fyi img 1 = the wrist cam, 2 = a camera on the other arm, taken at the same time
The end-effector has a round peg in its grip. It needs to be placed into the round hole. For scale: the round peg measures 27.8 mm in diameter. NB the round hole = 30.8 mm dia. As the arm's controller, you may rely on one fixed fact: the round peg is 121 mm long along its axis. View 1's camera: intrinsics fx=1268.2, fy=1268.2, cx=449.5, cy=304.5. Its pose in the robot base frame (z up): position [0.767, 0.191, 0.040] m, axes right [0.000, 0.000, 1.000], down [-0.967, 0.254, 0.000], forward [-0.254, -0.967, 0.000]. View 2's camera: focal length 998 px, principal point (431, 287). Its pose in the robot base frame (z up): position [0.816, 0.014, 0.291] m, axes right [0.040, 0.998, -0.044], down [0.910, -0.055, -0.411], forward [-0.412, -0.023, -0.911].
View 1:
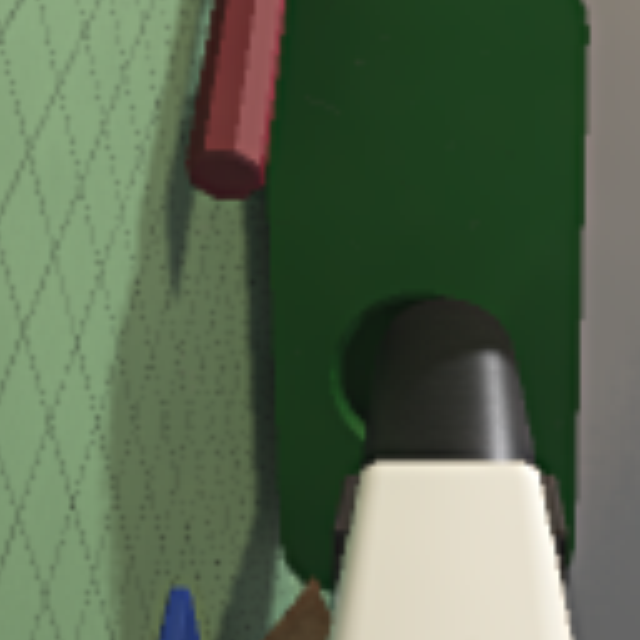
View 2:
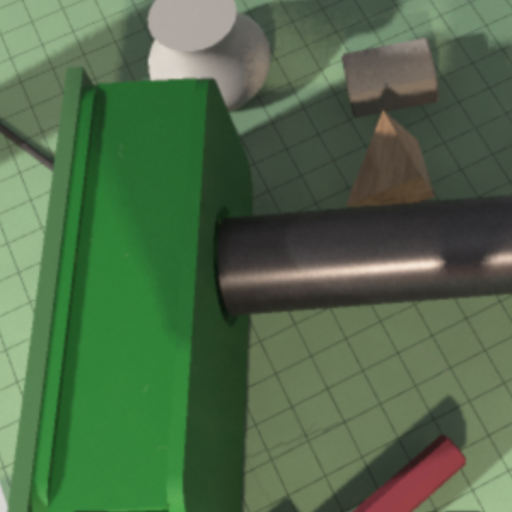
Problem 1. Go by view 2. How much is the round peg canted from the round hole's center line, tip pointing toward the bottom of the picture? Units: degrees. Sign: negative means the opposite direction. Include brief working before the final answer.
Tip at (229, 266)
50 mm back along its center line: (405, 252)
If it were straight, that would be at (406, 256)
The difference has a component of 4.1 px toward the top of the picture
At about 3.57 px/mm, that's 4.1 / 3.57 = 1.1 mm
Its rear end leans asin(1.1 / 50) = 1° that way, so its tip points toward the bottom of the picture
Answer: 1
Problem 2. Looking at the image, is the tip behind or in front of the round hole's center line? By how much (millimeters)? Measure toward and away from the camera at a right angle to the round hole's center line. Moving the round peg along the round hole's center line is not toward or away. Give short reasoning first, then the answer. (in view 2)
View 2: tip at (229, 266), round hole at (228, 266)
View 1: tip at (445, 365), round hole at (417, 376)
Let g be the gap along the axis, d the offset away from view 2's camera, and s the offset downward in view 2
s ≈ 0.1 mm
In view 2 it looks 0.5 mm out along the axis: 0.98 g + 0.22 d = 0.5
In view 1 it looks 5.4 mm across the axis (right is positive): -0.86 d - 0.51 s = 5.4
Solving: g = 1.9 mm, d = -6.3 mm
Answer: in front, 6.3 mm
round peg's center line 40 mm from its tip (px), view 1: (447, 441)
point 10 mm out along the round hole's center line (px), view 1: (416, 392)
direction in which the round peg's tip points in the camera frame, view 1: [-0.01, -0.27, 0.96]
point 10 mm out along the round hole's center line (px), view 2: (262, 264)
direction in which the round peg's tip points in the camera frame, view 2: [-1.00, 0.08, 0.02]
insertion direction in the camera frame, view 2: [-1.00, 0.05, 0.02]
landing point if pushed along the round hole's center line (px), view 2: (223, 267)
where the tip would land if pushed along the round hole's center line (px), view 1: (445, 362)
